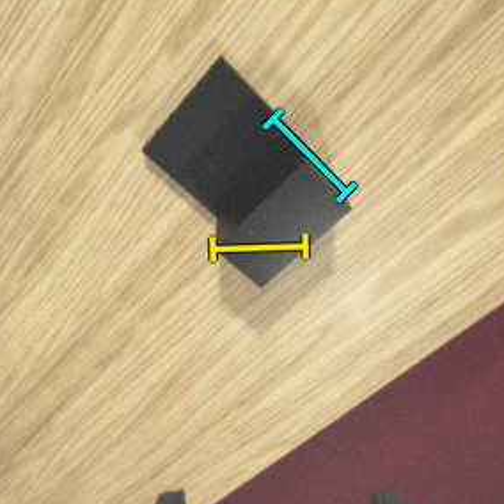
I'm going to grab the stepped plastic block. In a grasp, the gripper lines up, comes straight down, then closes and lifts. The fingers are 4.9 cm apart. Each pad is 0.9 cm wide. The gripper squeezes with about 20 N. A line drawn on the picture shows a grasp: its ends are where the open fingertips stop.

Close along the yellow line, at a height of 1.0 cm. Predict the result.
It slips out as the fingers close.
